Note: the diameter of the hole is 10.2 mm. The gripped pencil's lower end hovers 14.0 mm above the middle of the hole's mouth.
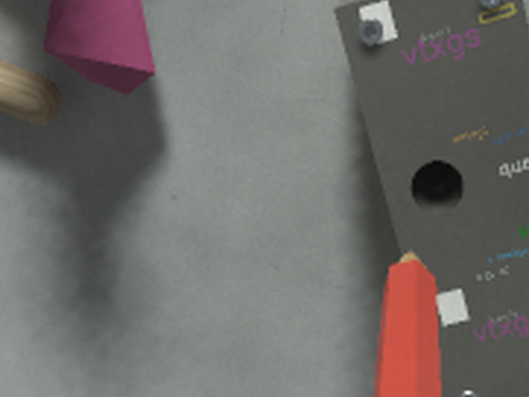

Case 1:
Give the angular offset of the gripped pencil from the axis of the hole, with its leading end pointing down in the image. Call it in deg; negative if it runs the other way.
0

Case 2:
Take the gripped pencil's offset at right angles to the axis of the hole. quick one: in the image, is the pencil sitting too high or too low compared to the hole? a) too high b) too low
b

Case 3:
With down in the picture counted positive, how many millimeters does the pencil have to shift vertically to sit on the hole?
-9.2 mm
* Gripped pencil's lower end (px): (410, 252)
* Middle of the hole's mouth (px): (437, 187)
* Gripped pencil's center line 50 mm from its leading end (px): (407, 338)
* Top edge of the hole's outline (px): (438, 160)
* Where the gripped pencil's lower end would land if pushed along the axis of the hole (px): (410, 234)
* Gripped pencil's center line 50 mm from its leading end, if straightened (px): (407, 338)
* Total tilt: 0°
